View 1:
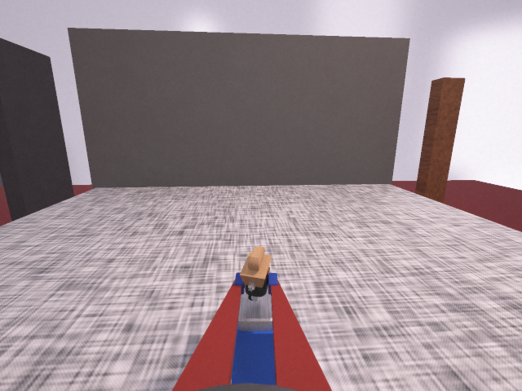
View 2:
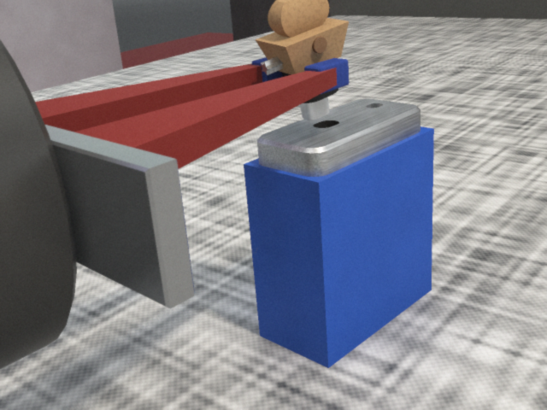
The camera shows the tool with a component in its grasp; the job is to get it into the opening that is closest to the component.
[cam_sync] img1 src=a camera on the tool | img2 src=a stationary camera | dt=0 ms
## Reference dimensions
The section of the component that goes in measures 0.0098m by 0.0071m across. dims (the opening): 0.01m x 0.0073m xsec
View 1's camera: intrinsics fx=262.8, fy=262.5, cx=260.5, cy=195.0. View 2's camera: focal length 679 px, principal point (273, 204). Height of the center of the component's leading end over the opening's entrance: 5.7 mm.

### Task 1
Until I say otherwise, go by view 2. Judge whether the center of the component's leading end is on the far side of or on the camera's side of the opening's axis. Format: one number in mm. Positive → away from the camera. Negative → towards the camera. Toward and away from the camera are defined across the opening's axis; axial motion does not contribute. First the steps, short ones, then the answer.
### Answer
View 2: lower end at (316, 114), opening at (326, 124)
View 1: lower end at (256, 296), opening at (253, 296)
Let g be the gap along the axis, d the offset away from view 2's camera, and s the offset to the right in view 2
s ≈ -3.2 mm
In view 2 it looks 3.3 mm out along the axis: 0.96 g + 0.27 d = 3.3
In view 1 it looks 2.6 mm across the axis (right is positive): -0.62 d + 0.78 s = 2.6
Solving: g = 5.7 mm, d = -8.2 mm
Answer: -8.2
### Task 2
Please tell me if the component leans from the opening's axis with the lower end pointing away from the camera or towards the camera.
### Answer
away
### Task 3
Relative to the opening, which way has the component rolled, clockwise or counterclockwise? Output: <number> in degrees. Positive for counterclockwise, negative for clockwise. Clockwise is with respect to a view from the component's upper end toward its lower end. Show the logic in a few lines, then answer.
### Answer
Across its lower end, its midline runs from (305, 119) to (326, 109)
Matched to the opening, that would run from (307, 120) to (324, 109)
So it's rolled about 13° clockwise
Answer: -13
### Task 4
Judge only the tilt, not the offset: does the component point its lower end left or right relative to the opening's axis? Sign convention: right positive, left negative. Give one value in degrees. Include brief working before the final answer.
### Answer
Lower end at (316, 114)
30 mm back along its center line: (300, 25)
If it were straight, that would be at (311, 20)
The difference has a component of 10.6 px left
At about 3.24 px/mm, that's 10.6 / 3.24 = 3.3 mm
Its upper end leans asin(3.3 / 30) = 6° that way, so its lower end points right
Answer: +6
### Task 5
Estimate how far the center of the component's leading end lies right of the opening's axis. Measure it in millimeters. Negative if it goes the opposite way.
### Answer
-3.2
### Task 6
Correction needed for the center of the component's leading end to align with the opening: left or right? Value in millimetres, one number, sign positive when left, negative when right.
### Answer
-3.2
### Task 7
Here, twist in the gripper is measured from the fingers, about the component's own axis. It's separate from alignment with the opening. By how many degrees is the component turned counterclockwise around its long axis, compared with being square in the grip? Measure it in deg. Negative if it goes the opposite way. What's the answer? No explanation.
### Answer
-13
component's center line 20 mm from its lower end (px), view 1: (256, 274)
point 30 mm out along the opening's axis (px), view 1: (252, 260)
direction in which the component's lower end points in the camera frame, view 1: [-0.01, 0.91, 0.41]
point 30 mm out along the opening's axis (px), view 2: (322, 35)
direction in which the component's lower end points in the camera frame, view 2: [0.19, 0.85, 0.49]
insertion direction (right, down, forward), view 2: [0.07, 0.92, 0.38]
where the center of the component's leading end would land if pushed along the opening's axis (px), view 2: (317, 131)
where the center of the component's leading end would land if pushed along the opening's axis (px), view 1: (256, 303)
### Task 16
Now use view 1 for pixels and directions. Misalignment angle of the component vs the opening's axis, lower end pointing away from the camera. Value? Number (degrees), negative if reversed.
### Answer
+10
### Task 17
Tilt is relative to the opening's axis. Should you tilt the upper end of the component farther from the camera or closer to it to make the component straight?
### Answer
farther
